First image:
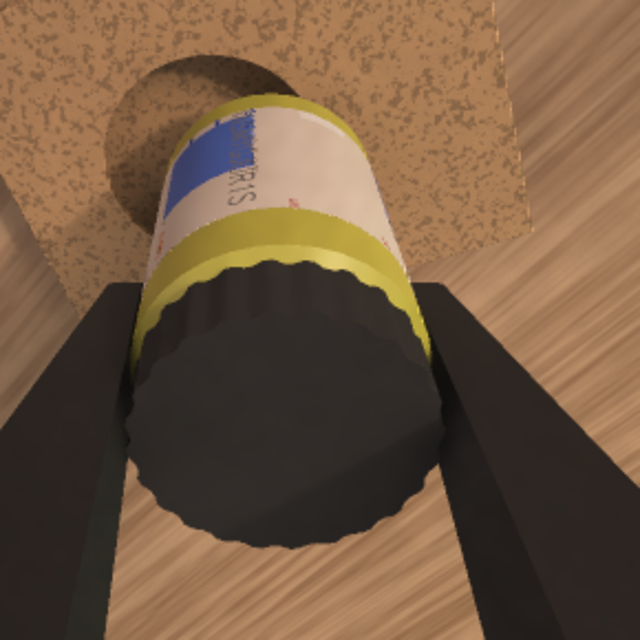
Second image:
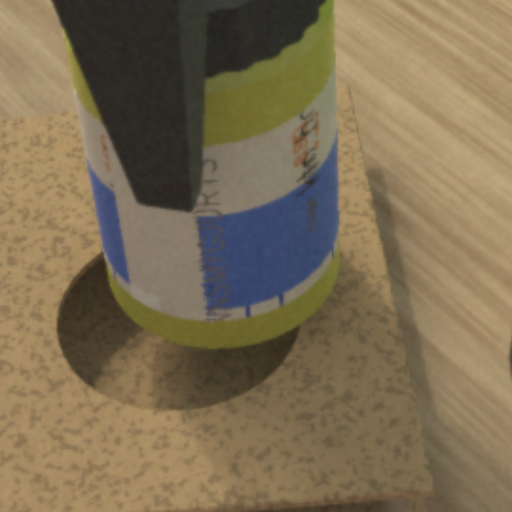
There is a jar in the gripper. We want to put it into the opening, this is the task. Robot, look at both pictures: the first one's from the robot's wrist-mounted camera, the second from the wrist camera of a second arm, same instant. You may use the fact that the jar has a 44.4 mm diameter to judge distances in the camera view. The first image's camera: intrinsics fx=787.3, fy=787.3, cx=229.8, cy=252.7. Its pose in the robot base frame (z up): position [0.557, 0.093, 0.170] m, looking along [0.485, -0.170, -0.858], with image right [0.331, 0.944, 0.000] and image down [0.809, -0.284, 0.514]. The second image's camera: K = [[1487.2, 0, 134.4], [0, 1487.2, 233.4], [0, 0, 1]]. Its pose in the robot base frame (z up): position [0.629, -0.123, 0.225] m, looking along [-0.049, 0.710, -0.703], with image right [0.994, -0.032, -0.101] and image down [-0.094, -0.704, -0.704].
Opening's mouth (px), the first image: (212, 161)
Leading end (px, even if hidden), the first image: (268, 189)
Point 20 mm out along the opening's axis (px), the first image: (210, 204)
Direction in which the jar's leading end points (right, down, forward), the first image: [0.01, -0.51, 0.86]
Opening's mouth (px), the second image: (178, 313)
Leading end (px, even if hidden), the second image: (223, 266)
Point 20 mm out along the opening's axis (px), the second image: (169, 239)
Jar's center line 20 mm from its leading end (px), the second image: (216, 192)
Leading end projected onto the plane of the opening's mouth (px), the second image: (224, 273)
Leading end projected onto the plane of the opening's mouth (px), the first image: (267, 185)
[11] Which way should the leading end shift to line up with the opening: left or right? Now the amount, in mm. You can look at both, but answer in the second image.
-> Left, 9.6 mm
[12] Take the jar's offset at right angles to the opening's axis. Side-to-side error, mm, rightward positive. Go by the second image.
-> 9.6 mm
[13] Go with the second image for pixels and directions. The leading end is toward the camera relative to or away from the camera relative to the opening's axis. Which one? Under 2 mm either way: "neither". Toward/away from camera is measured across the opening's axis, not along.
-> Away
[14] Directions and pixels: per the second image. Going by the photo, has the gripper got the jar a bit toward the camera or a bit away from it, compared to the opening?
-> A bit away from the camera, 9.3 mm.
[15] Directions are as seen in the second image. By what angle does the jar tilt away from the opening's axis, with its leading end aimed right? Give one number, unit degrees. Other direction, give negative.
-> 1
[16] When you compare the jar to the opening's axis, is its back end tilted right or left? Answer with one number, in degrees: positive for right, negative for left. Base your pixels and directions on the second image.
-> -1
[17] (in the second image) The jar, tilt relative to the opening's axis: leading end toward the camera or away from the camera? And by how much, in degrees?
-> Away, 1°
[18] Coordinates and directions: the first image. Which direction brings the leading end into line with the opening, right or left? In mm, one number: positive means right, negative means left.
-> -11.9
